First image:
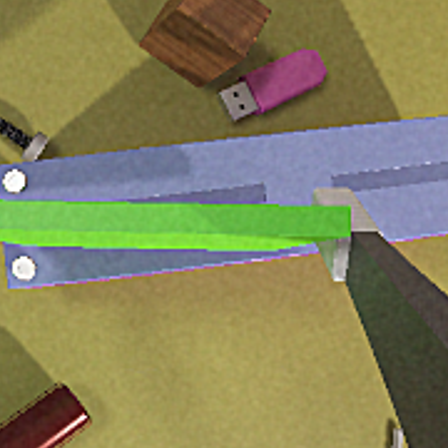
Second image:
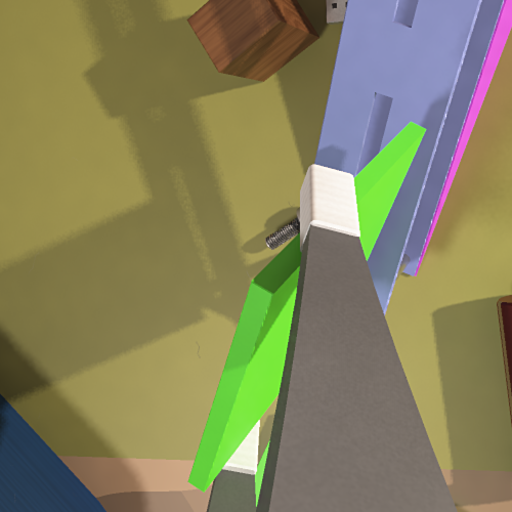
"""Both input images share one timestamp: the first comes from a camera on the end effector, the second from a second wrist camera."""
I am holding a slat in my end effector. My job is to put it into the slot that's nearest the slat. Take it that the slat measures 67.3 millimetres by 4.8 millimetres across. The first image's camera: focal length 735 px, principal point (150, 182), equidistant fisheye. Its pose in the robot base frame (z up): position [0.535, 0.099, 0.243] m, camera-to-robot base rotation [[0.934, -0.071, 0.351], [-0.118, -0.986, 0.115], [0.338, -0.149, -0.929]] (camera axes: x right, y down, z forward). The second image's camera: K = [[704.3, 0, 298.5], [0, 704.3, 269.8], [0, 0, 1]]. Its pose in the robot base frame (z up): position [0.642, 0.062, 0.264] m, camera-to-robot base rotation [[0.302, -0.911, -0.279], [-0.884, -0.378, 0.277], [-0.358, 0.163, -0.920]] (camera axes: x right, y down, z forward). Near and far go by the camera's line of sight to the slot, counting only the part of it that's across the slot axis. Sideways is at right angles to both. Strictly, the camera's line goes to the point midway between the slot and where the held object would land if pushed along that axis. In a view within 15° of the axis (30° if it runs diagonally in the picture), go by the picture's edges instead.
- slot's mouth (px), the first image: (147, 206)
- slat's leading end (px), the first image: (149, 239)
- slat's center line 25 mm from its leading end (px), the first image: (146, 235)
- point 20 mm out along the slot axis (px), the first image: (148, 200)
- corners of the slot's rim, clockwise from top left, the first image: (27, 210), (264, 183), (266, 202), (29, 230)
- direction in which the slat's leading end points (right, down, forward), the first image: [0.03, 0.12, 0.99]
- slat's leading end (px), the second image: (377, 219)
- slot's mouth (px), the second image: (358, 197)
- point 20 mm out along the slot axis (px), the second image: (333, 222)
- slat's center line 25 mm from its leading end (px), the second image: (344, 258)
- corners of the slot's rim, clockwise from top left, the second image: (375, 92), (393, 98), (344, 286), (329, 280)
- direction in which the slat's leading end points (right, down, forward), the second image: [0.45, -0.49, 0.75]
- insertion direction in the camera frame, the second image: [0.44, -0.45, 0.78]
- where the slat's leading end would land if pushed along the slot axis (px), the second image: (385, 209)
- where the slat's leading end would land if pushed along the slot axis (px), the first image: (149, 240)
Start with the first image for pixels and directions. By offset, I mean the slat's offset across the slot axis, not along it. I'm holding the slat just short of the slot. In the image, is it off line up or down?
down
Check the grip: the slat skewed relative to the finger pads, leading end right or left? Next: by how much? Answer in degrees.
3° right
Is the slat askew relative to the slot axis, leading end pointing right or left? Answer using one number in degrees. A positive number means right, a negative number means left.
3
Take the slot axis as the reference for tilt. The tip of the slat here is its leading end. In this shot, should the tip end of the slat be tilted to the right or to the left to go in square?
It should be tilted to the left.
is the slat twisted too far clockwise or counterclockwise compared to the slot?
clockwise
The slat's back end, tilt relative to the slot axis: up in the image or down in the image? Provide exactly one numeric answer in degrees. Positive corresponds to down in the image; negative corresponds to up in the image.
0
